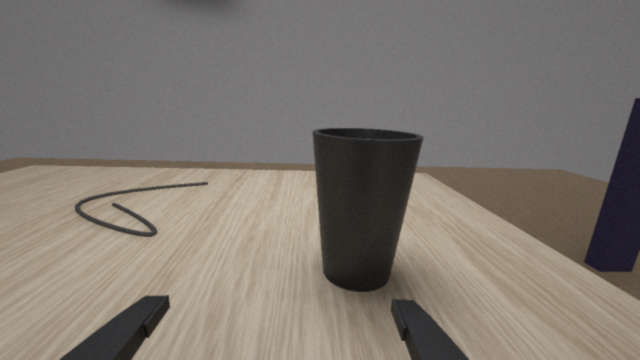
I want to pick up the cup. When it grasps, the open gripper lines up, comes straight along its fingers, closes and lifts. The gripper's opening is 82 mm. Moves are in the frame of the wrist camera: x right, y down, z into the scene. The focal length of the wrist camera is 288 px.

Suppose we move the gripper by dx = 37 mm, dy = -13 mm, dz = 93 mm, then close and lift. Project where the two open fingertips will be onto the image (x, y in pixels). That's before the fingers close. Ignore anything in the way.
(293, 225) and (411, 228)

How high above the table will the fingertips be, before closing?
40 mm

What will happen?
It's held firmly, and lifts cleanly.

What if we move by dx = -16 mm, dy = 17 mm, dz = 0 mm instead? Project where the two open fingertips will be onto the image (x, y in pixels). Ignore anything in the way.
(125, 347) and (347, 350)

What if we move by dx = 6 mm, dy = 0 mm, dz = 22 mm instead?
(208, 280) and (392, 283)

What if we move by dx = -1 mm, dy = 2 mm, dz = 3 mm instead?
(171, 303) and (386, 306)

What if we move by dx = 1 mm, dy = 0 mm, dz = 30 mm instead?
(204, 274) and (377, 277)

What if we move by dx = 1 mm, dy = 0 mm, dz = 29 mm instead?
(204, 274) and (378, 278)

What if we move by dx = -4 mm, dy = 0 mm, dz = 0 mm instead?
(159, 300) and (380, 304)

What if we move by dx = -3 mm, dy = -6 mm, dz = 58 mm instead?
(218, 247) and (361, 250)
